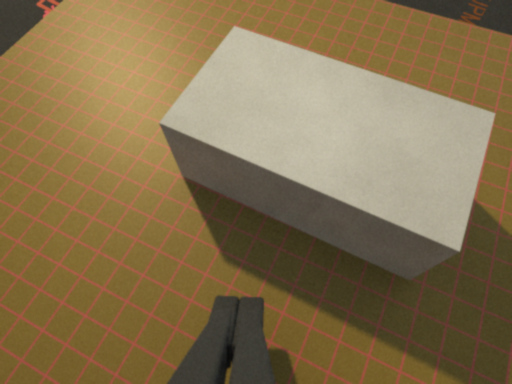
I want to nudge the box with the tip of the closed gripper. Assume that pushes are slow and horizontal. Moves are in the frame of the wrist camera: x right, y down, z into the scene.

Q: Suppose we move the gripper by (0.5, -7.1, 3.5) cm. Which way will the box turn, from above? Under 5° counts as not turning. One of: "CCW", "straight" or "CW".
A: CW

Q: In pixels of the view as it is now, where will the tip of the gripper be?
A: (253, 139)

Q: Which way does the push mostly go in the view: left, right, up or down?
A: up

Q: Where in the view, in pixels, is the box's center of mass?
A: (318, 148)

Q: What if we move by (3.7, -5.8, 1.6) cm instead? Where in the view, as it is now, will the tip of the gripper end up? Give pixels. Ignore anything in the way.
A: (324, 163)
